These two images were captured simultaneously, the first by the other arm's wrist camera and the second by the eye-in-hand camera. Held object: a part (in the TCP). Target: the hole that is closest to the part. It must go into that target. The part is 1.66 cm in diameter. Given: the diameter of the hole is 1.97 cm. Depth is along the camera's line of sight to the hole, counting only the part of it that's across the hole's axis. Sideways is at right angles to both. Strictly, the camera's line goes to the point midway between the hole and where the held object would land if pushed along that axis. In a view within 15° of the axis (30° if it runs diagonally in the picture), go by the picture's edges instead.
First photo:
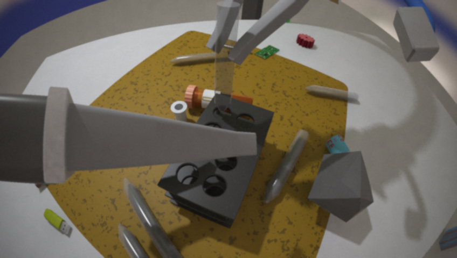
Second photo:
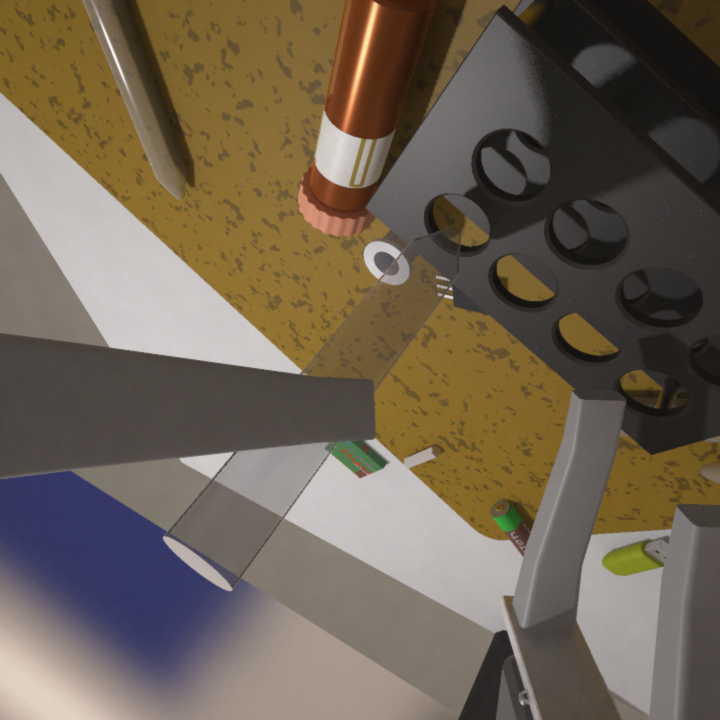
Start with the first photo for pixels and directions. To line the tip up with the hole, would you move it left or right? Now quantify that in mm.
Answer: right, 0.6 mm
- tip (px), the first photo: (222, 111)
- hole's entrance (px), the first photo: (222, 112)
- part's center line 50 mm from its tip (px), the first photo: (224, 73)
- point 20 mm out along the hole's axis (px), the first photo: (223, 99)
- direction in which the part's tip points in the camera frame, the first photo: [-0.06, 0.60, 0.80]
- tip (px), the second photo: (454, 233)
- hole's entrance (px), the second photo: (456, 226)
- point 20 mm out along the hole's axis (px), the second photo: (425, 266)
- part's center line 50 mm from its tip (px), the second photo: (366, 346)
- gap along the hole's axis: 2.4 mm
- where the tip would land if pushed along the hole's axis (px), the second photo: (458, 228)
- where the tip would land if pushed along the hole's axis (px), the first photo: (222, 112)

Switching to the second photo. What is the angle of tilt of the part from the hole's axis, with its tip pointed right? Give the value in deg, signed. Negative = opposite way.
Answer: 0

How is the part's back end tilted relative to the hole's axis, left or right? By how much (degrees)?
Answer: 0 degrees
